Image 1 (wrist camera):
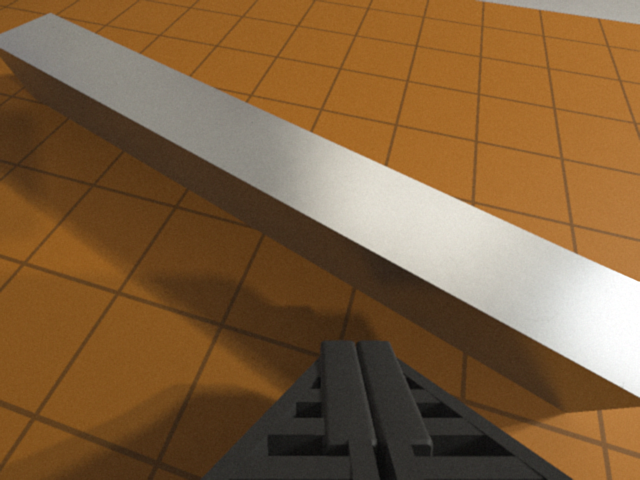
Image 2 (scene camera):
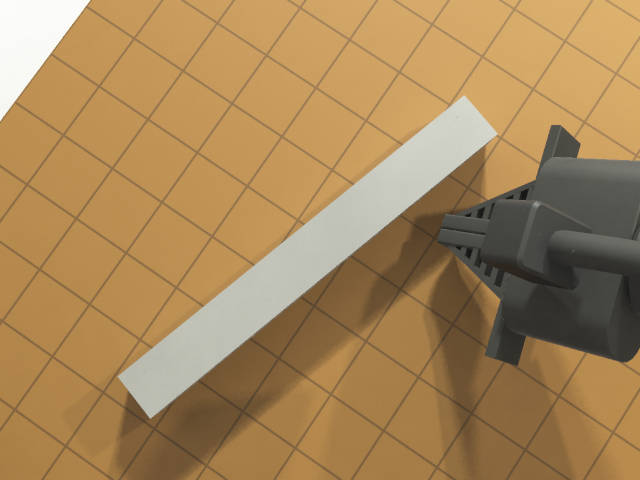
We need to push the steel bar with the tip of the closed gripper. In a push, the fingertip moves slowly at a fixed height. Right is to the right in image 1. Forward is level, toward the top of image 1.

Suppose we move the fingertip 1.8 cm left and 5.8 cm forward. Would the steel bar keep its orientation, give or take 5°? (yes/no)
no

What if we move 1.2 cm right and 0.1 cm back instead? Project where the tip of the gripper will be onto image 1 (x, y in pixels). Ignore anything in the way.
[402, 374]

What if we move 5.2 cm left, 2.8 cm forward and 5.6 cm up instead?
[16, 87]

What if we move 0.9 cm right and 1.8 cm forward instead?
[381, 301]

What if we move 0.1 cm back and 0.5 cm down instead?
[352, 378]
